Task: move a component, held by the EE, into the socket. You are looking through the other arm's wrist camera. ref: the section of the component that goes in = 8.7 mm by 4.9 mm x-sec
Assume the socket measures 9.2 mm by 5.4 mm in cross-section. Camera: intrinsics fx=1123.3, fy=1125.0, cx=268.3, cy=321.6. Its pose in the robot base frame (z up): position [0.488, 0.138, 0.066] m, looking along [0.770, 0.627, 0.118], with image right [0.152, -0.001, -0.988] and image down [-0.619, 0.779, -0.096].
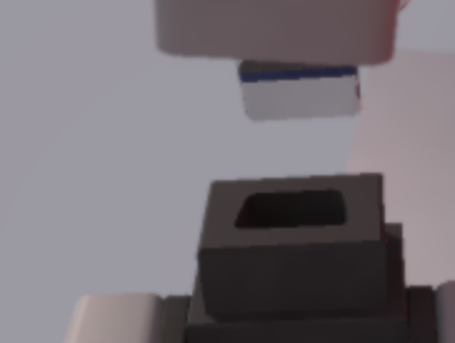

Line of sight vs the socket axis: 58°
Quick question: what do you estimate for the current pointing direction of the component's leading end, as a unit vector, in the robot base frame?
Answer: [0.06, 0.99, -0.14]
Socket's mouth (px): x=292, y=208
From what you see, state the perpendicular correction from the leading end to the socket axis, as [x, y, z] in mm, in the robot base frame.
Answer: [-0.2, 0.2, 1.8]
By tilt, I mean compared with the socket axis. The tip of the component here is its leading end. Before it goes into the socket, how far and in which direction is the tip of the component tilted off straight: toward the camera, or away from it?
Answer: 3° away from the camera
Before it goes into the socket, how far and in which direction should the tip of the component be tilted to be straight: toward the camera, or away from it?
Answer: 3° toward the camera
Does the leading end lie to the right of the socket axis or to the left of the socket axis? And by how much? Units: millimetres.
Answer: Right, 2 mm
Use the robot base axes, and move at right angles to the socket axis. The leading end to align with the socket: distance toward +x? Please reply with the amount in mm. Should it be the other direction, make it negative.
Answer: 0
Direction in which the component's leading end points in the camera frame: [0.14, 0.75, 0.65]
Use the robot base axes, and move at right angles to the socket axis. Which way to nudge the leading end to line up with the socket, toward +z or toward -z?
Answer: +z
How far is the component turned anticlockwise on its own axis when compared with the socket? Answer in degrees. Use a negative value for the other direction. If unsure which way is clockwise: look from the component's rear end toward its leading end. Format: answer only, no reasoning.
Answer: -5
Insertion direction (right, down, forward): [0.10, 0.79, 0.61]
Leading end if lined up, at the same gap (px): x=282, y=103
